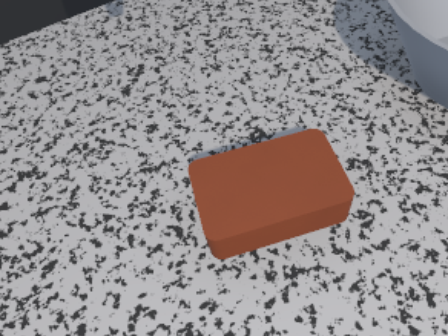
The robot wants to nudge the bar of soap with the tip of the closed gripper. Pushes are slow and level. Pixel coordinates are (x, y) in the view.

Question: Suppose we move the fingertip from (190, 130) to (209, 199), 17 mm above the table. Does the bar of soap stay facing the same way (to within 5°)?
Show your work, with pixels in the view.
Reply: In the view, it goes mostly down.
The center of mass is at (269, 191). Projected to the push's height, it's at (269, 185).
The push's line passes left of the center of mass.
Pushing down, left of the center of mass, turns it counterclockwise.
Answer: No
